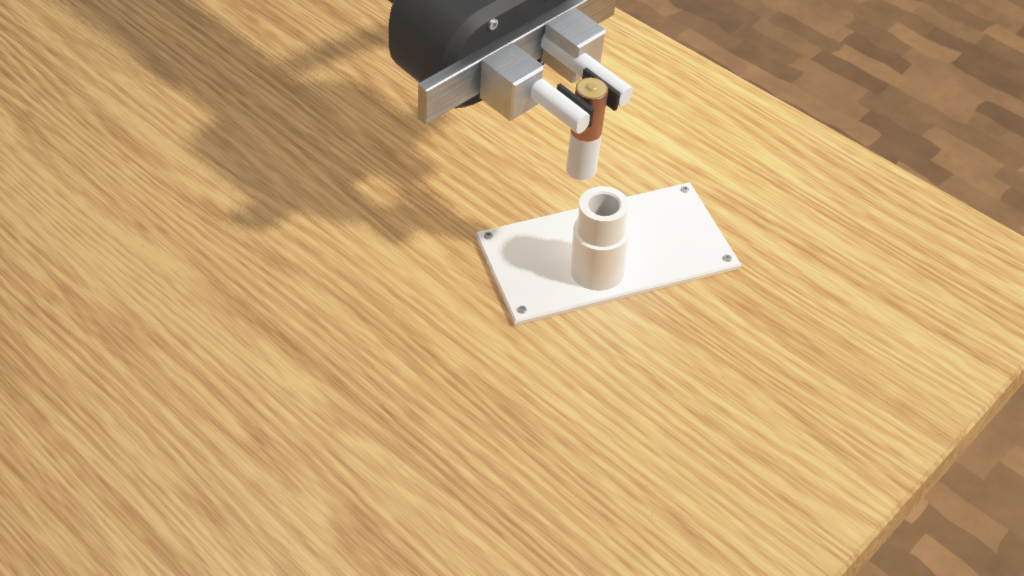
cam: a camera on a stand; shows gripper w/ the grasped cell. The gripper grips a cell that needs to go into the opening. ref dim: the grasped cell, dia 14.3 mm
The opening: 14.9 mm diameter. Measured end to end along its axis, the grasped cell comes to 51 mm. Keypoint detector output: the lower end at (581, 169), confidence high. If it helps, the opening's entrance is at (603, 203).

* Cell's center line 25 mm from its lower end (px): (586, 130)
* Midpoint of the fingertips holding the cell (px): (604, 110)
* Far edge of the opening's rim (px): (604, 192)
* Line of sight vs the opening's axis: 46 degrees
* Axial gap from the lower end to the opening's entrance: 10 mm
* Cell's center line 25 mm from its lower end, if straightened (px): (584, 129)
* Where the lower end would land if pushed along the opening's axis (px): (579, 186)
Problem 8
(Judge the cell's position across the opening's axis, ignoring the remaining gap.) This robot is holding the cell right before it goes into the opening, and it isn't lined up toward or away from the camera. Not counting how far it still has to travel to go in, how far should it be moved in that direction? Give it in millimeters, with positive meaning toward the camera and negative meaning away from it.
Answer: +11 mm
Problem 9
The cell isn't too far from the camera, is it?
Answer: Yes, it is.
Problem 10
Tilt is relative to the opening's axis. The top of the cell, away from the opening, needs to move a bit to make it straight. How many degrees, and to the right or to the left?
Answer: 3° to the left
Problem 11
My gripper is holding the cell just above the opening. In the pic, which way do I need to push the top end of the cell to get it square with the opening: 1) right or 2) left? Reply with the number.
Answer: 2
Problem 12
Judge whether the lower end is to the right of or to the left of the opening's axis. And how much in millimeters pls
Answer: 12 mm left
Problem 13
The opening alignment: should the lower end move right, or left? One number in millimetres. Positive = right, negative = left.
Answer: +12
